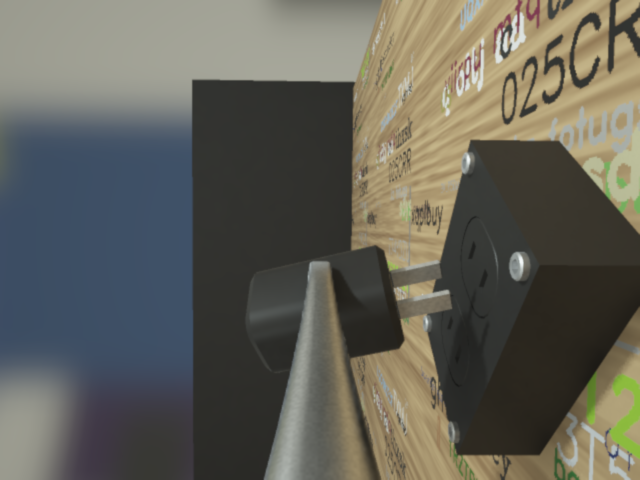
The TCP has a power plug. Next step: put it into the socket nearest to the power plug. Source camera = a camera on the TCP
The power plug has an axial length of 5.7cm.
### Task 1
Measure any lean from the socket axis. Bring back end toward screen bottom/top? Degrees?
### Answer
Toward screen top, 12.8°

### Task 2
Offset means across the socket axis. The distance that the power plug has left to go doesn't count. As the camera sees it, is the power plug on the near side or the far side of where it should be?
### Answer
the near side

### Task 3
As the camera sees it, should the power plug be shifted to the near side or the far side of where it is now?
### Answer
the far side

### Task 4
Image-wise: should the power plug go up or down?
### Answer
Up

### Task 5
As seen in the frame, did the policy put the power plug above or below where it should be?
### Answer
Below

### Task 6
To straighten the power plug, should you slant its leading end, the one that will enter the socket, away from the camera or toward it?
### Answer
away
